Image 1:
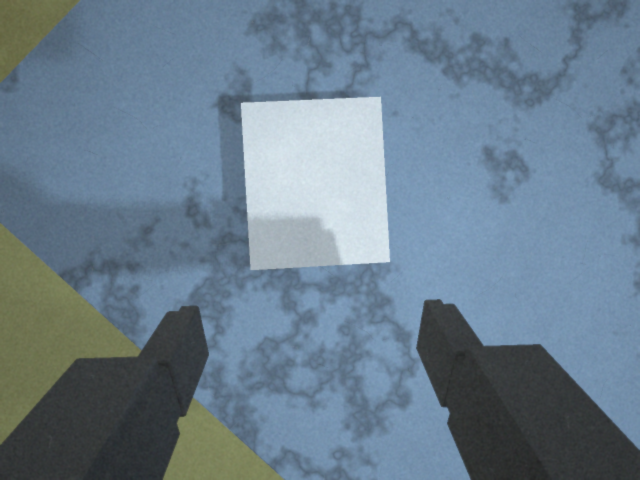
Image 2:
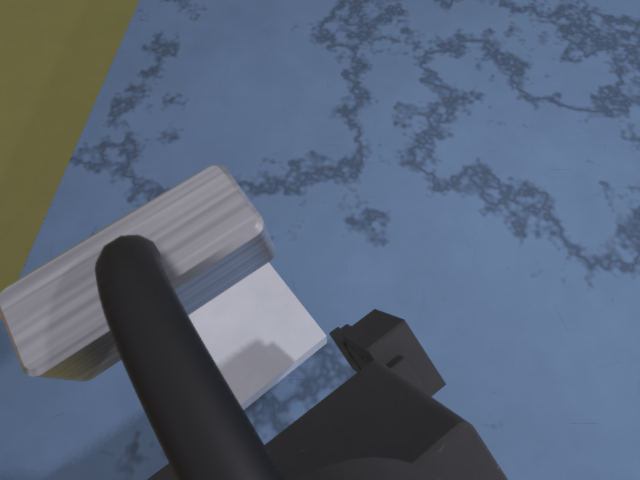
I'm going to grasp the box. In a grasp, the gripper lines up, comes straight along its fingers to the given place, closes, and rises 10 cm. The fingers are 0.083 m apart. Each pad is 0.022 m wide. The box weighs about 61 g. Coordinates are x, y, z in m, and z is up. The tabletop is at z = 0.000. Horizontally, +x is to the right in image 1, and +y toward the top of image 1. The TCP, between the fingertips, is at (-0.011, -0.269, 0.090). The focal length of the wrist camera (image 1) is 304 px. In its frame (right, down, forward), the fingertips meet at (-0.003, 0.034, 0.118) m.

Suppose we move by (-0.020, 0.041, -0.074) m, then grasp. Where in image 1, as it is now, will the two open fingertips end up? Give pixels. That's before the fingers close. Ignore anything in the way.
(213, 229) and (346, 227)

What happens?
A finger hits the box on the way in.
